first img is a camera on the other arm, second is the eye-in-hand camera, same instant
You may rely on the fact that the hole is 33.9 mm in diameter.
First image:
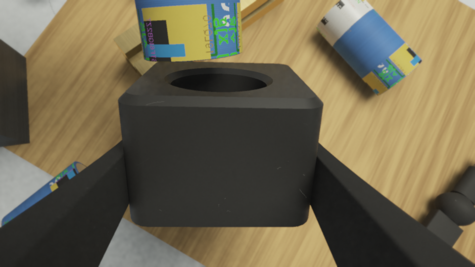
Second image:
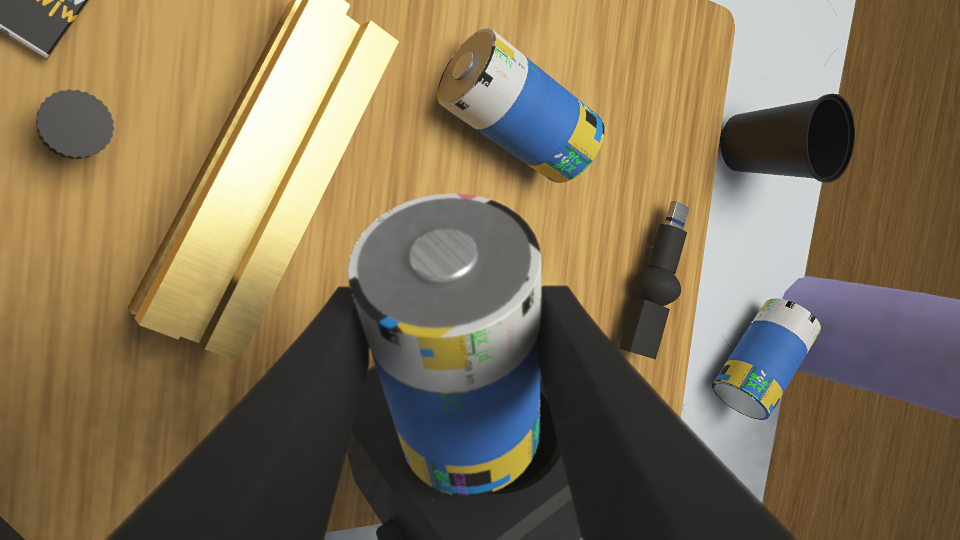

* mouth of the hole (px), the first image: (219, 78)
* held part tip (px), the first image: (194, 55)
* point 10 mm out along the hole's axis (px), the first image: (219, 49)
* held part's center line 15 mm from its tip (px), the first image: (189, 7)
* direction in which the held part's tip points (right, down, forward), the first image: [0.06, 0.93, 0.35]
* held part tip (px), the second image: (470, 429)
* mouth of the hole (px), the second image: (492, 422)
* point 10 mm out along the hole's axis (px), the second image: (493, 401)
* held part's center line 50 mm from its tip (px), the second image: (450, 297)
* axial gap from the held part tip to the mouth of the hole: 0.008 m
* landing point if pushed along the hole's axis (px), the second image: (469, 446)
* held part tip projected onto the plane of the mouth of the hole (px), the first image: (194, 78)

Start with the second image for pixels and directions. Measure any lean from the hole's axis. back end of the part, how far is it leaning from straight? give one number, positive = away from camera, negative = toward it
-2°

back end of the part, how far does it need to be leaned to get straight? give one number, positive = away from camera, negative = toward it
+2°

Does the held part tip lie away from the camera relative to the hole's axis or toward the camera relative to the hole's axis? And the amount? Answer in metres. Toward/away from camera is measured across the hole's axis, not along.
toward, 0.007 m

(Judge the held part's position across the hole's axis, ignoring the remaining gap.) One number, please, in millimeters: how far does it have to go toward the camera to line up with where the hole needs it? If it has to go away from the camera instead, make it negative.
-7 mm

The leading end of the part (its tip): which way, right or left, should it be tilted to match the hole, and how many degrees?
Left, 5°

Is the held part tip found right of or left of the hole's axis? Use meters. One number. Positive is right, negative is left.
-0.005
